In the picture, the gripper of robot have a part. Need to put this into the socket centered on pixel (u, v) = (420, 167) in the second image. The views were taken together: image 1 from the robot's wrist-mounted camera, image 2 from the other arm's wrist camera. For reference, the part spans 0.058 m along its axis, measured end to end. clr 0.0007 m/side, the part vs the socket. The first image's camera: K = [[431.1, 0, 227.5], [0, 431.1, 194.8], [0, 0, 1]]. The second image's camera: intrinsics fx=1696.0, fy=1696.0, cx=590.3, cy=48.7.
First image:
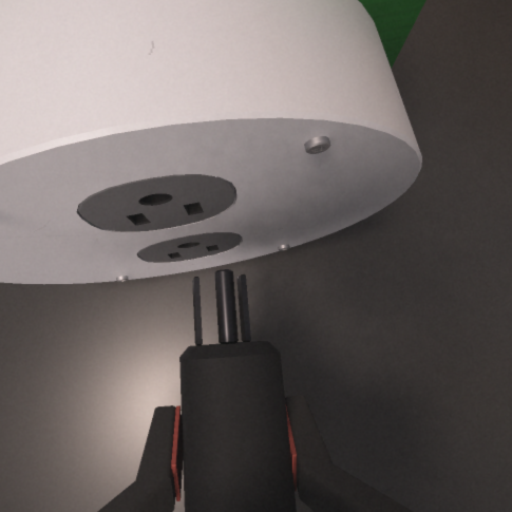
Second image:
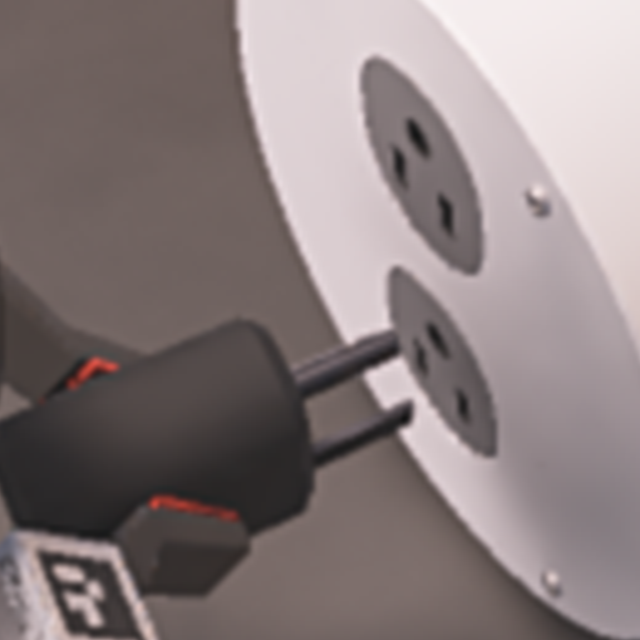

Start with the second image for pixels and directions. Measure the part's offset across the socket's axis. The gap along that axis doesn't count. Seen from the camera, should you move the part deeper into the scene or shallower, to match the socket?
Shallower
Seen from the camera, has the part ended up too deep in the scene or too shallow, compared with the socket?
Too deep
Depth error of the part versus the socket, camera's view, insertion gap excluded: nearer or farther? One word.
farther
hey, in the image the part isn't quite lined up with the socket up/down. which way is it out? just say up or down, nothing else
down
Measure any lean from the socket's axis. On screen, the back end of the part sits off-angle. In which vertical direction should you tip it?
Down
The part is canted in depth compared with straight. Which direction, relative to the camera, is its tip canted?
Toward the camera
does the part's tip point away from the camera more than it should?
no
